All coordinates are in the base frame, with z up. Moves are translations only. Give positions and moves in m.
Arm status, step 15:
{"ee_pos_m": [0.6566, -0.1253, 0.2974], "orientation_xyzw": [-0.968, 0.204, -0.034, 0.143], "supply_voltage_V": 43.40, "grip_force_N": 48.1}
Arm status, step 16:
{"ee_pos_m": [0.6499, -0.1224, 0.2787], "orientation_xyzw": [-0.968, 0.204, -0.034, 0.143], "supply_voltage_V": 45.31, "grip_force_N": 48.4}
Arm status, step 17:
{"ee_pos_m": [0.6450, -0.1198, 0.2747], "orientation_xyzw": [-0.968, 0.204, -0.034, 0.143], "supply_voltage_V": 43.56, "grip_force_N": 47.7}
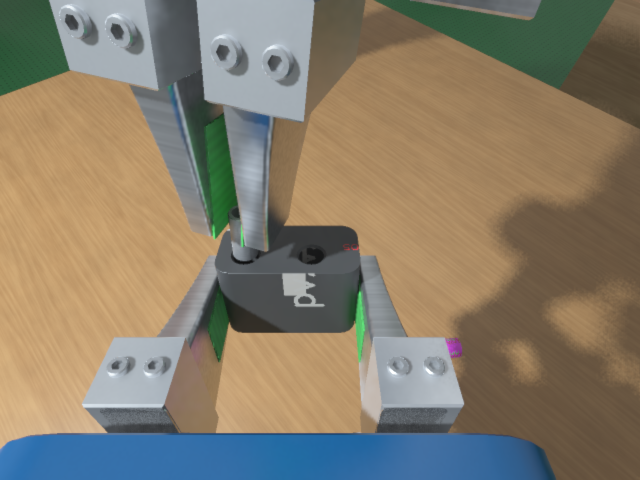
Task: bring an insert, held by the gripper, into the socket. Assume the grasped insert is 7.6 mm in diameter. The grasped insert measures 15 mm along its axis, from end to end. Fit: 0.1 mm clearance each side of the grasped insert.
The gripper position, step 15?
[0.6566, -0.1253, 0.2974]
